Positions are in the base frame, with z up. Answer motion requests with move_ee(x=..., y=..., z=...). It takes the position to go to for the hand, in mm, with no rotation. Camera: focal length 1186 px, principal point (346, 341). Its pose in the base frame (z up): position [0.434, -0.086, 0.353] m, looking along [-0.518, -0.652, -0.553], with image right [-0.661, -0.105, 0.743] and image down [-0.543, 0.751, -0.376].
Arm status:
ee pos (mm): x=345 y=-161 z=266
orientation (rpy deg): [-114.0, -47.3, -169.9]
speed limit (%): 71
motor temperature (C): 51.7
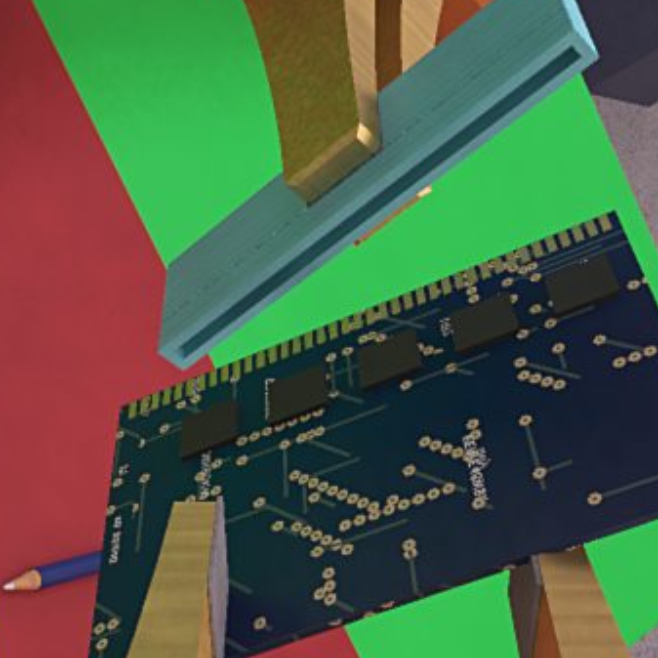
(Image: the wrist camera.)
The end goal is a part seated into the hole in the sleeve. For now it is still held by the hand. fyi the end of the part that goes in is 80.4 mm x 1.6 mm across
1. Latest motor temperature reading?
51.7 C

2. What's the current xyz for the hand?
x=345 y=-161 z=266

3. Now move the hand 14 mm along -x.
move_ee(x=331, y=-161, z=266)

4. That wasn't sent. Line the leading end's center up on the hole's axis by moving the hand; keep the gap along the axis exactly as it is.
move_ee(x=351, y=-162, z=272)
